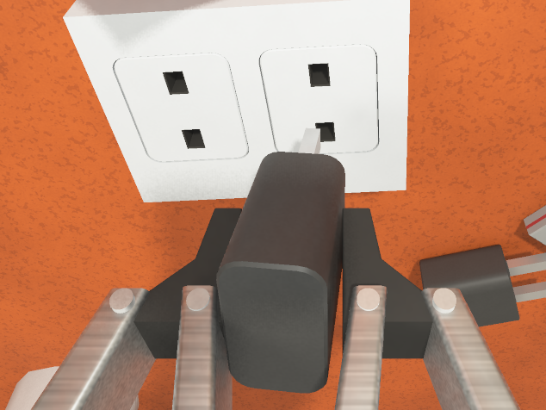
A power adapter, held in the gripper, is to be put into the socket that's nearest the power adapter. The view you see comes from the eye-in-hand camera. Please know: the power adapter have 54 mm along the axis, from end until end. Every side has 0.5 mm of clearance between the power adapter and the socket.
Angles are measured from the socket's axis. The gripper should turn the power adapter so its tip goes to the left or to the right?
So the tip goes to the left.
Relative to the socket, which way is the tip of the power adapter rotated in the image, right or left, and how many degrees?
Right, 6.7 degrees
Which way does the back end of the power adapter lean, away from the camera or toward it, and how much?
Toward the camera, 9.8 degrees.
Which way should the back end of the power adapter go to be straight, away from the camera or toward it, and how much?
Away from the camera, 9.8 degrees.
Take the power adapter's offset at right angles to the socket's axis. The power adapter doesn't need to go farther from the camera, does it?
No, it doesn't.
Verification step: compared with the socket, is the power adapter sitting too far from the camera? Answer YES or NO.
YES
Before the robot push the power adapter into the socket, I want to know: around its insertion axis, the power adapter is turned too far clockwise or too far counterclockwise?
Too far clockwise
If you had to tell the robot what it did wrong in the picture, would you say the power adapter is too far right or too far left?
I'd say it's too far left.
